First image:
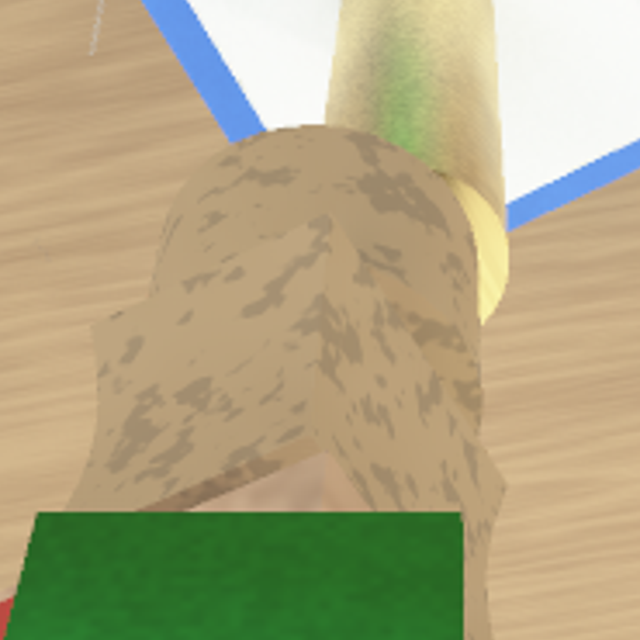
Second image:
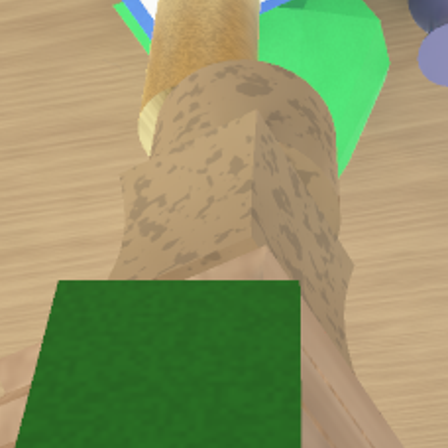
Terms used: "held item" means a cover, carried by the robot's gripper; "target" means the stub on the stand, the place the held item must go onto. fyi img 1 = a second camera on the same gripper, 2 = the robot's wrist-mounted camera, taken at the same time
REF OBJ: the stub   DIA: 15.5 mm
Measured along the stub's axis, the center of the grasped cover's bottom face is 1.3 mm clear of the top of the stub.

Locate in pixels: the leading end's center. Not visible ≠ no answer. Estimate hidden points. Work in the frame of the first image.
(319, 266)

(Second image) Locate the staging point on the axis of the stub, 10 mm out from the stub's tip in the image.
(192, 181)

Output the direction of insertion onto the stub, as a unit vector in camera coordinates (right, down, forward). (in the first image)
[0.00, -0.56, 0.83]

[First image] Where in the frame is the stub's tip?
(406, 262)

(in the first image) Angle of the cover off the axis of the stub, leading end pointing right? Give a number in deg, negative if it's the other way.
-1

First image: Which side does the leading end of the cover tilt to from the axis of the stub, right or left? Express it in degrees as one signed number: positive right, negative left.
-1

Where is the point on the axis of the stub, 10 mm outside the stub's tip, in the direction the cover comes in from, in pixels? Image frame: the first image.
(403, 323)

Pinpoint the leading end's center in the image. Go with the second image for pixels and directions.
(245, 140)

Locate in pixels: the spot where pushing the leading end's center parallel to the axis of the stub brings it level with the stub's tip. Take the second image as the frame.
(245, 134)

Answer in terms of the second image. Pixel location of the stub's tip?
(197, 132)

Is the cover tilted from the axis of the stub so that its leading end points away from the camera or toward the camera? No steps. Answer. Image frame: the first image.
toward

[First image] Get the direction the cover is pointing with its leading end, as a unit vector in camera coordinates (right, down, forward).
[0.00, -0.64, 0.77]

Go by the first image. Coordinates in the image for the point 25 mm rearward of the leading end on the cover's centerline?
(300, 473)

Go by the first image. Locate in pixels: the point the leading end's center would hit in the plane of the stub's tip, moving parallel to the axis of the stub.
(320, 259)

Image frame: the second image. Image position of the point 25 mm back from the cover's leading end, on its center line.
(238, 258)
